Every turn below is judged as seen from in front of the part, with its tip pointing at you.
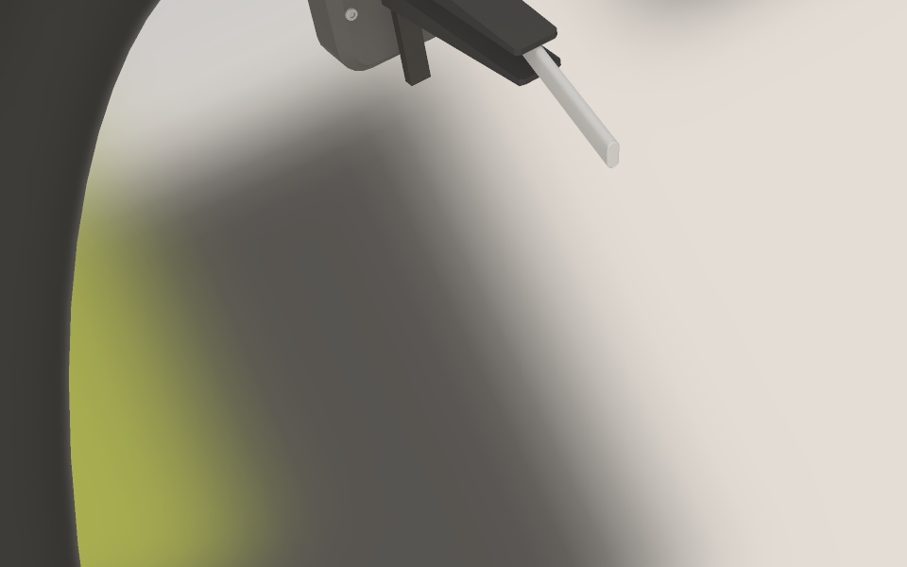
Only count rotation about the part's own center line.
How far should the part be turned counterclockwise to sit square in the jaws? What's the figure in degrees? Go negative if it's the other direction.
6
